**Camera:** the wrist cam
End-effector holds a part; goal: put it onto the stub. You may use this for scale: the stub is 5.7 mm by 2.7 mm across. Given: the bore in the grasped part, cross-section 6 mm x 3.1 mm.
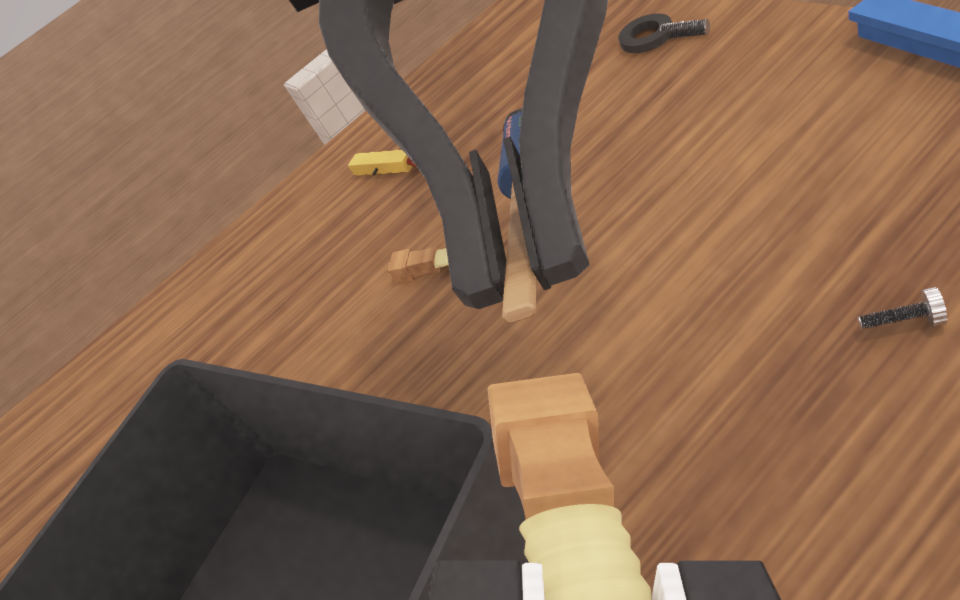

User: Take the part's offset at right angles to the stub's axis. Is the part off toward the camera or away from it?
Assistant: away
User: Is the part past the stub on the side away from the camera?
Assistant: Yes
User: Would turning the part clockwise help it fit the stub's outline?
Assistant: No.
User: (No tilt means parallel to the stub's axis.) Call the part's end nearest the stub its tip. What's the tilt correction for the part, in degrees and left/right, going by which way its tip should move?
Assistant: 9.2° right
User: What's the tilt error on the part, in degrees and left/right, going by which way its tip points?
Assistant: 9.2° left
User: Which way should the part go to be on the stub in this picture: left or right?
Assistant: left
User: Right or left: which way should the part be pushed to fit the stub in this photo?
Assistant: It should be pushed to the left.
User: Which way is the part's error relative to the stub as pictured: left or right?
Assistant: Right
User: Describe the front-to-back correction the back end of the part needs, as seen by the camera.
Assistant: Leaning away from the camera
